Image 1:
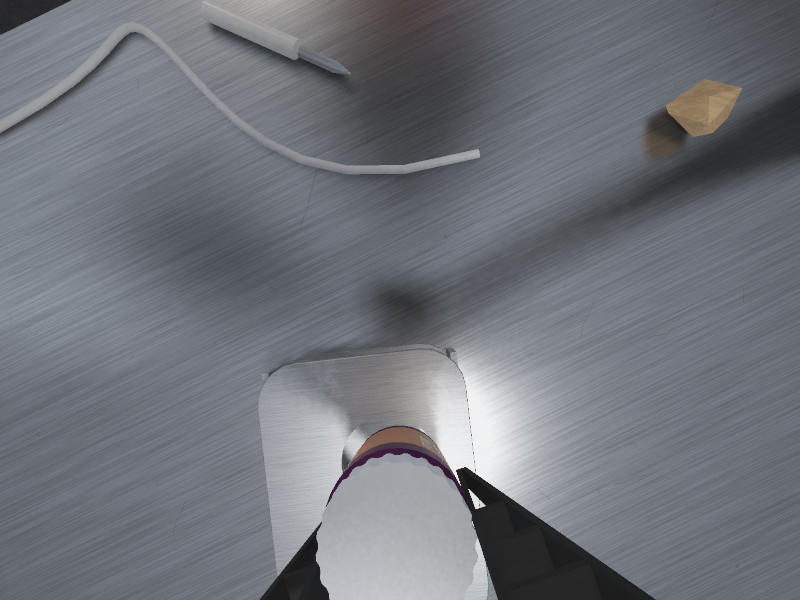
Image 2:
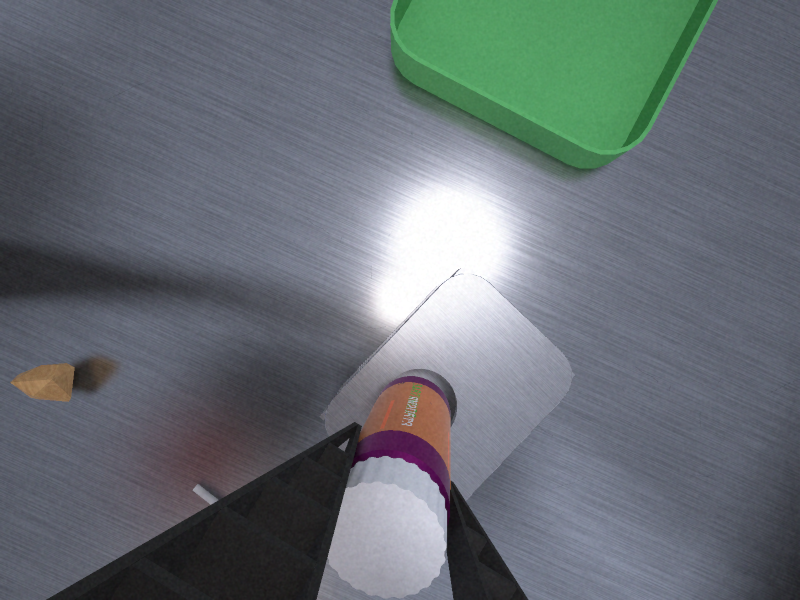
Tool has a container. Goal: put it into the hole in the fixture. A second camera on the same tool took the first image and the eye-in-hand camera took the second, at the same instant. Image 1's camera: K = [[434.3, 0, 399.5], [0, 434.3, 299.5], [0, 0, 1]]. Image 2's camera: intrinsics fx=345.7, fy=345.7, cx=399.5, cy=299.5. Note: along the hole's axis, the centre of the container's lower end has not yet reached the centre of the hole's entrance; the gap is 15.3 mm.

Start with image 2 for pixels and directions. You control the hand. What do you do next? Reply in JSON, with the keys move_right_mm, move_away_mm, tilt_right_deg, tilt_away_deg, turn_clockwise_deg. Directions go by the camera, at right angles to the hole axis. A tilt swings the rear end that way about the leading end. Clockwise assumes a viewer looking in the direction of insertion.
{"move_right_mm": 3.7, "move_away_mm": 3.4, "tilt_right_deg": 9, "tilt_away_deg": -6, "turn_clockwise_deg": 0}

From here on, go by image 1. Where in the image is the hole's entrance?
(388, 462)

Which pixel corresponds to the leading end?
(399, 473)

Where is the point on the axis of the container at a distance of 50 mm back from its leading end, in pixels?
(398, 506)

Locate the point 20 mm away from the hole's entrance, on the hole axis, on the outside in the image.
(387, 481)

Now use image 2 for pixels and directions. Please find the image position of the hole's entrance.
(419, 406)

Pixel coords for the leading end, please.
(413, 410)

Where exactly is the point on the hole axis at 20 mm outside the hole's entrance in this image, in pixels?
(421, 418)

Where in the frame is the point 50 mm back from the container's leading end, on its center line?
(398, 470)

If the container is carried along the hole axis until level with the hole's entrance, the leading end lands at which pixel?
(412, 401)

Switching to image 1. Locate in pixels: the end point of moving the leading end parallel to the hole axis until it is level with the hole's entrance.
(399, 459)

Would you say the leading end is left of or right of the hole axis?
Right

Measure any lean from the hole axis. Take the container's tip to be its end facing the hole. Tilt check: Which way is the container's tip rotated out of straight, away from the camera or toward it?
The tip is rotated 11° away from the camera.

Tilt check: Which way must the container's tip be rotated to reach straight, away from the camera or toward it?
The tip must be rotated 11° toward the camera.
